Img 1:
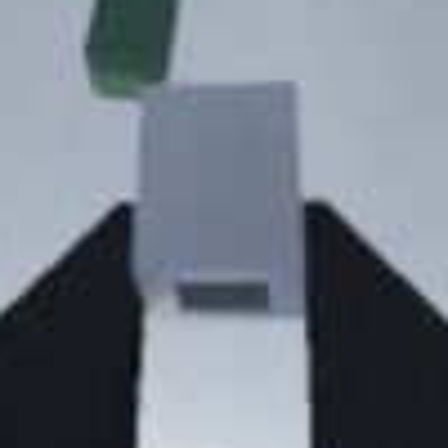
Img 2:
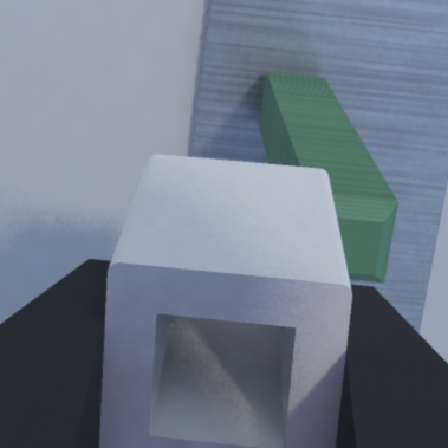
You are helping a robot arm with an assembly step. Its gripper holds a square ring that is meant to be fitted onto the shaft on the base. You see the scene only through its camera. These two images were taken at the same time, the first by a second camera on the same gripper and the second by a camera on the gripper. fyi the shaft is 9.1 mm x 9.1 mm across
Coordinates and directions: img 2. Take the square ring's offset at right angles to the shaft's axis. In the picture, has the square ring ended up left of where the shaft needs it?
Yes

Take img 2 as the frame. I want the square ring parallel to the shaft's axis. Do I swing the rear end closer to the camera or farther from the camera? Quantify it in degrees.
2° farther

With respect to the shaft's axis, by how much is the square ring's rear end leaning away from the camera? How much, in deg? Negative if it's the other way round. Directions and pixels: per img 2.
-2

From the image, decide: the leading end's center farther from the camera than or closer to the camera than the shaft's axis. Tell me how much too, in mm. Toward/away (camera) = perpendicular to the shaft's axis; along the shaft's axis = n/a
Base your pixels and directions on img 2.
5 mm closer

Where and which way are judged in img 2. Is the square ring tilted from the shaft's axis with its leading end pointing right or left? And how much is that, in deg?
5° right

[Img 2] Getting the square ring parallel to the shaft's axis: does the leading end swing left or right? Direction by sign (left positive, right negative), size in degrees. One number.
5
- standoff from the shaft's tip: 3 mm
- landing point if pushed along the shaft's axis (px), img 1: (226, 99)
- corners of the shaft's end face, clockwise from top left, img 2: (326, 216), (383, 222), (374, 275), (318, 269)
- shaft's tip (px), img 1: (122, 88)
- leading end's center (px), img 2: (232, 243)
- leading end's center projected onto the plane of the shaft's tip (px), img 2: (230, 231)
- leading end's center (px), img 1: (223, 118)
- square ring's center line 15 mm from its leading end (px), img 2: (225, 329)

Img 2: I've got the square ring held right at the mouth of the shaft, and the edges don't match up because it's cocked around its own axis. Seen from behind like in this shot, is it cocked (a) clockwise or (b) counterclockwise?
b

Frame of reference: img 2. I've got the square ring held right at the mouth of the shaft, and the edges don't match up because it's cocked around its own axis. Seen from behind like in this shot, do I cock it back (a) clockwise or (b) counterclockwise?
a
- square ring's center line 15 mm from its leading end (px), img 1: (223, 238)
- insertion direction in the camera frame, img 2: [-0.02, -0.21, 0.98]
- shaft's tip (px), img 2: (350, 246)
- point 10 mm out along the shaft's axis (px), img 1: (108, 163)
